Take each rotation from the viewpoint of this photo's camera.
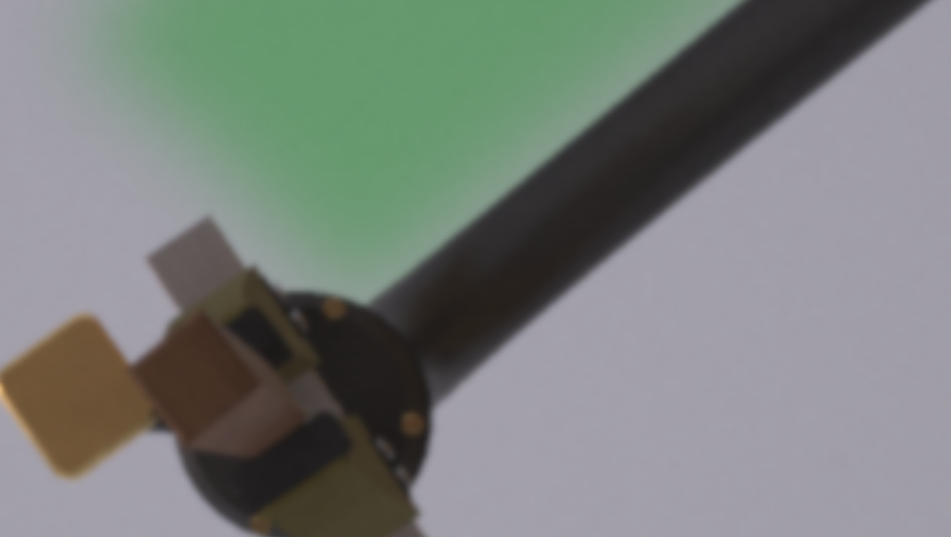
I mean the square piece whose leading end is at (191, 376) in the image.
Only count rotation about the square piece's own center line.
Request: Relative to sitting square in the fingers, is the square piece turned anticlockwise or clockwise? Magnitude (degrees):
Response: Anticlockwise, 5°
